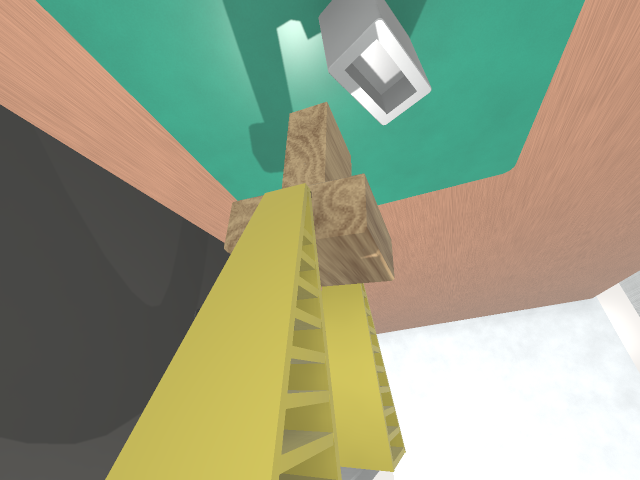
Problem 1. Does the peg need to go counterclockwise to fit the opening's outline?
Yes

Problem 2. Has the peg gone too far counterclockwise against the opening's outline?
No

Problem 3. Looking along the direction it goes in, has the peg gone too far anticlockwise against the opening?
No

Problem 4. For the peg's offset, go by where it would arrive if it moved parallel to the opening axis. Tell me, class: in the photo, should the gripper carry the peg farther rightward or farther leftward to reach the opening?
It should carry it farther rightward.

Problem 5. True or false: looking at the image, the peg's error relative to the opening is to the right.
False

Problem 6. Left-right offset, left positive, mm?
31 mm

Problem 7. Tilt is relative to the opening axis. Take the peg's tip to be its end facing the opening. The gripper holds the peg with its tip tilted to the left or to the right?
The tip is tilted to the right.

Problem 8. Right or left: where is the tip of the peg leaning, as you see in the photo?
right

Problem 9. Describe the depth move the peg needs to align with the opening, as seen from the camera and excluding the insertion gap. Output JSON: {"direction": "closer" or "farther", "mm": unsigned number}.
{"direction": "closer", "mm": 3}

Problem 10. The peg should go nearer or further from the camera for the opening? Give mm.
Nearer, 3 mm.

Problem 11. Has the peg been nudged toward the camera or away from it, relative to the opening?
Away from it
